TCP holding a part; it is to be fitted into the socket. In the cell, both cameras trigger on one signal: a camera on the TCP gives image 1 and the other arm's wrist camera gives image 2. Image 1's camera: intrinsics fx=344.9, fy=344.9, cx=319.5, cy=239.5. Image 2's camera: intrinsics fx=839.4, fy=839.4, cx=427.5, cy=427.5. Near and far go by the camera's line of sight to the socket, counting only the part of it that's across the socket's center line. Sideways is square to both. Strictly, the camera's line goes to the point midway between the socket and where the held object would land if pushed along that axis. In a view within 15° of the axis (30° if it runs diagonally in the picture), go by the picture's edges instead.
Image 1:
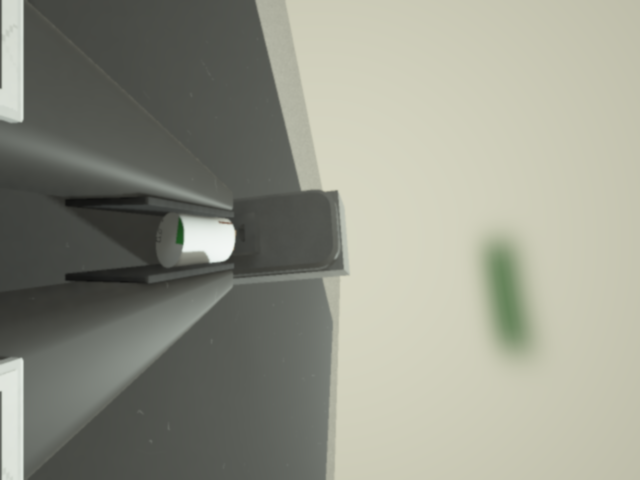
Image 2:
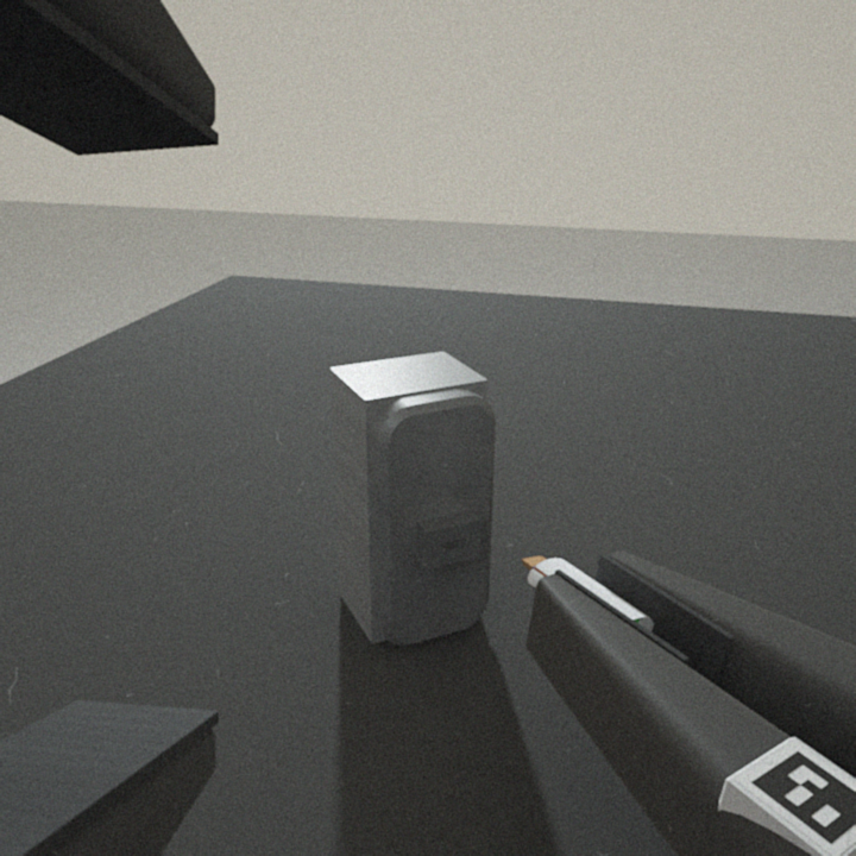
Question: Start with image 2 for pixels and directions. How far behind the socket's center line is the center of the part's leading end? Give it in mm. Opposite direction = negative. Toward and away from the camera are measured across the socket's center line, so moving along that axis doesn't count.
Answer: 0

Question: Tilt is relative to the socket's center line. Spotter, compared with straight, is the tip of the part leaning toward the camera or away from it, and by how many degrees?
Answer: Toward the camera, 9°

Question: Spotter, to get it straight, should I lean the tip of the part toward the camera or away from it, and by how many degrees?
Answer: Away from the camera, 9°

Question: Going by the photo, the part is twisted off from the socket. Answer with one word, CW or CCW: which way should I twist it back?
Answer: CCW

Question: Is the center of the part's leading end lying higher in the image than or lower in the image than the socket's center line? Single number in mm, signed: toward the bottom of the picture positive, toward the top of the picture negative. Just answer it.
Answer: -10

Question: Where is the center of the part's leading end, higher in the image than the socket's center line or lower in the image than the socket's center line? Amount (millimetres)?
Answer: 10 mm higher
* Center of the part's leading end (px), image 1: (231, 239)
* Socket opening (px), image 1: (241, 232)
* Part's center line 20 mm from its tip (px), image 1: (195, 239)
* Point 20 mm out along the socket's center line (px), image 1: (216, 219)
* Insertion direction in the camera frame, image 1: [0.18, 0.19, 0.97]
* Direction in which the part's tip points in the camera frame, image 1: [0.20, 0.00, 0.98]
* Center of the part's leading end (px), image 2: (530, 560)
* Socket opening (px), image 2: (454, 544)
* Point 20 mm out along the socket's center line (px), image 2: (494, 586)
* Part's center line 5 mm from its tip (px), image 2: (546, 571)
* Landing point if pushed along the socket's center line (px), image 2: (482, 516)
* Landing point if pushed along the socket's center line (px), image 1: (257, 251)
